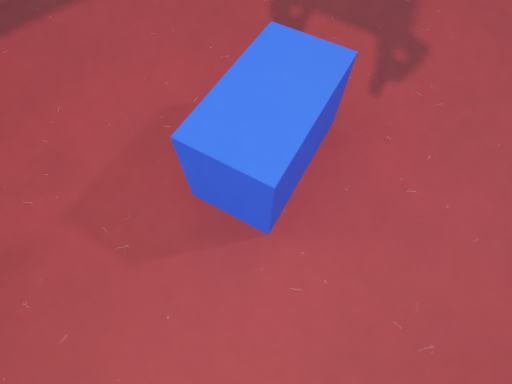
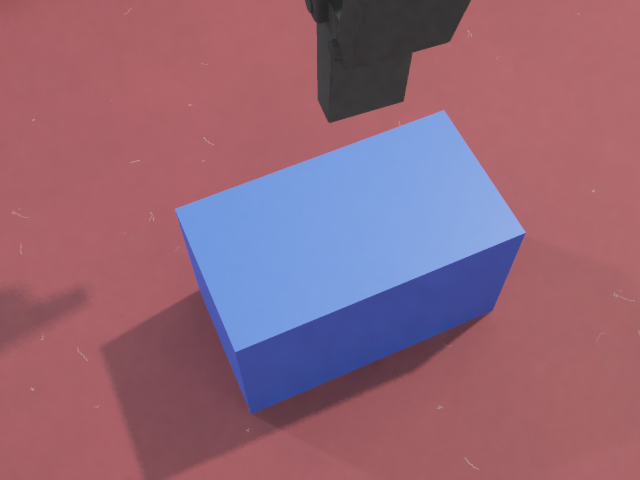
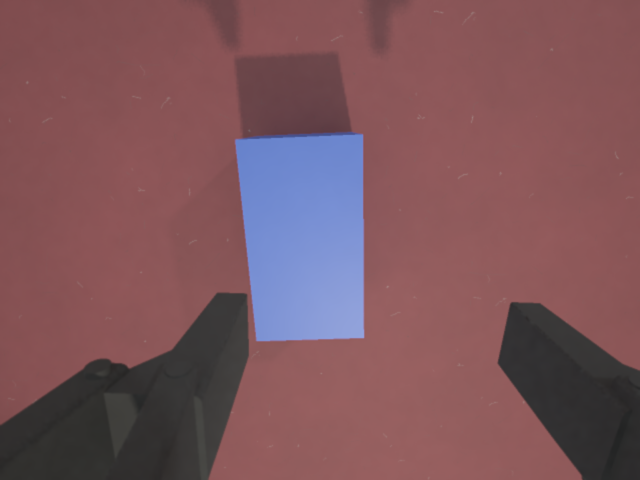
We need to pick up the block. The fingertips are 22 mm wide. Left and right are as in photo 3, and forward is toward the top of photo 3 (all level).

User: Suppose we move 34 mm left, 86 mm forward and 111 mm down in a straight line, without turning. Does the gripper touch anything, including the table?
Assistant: No
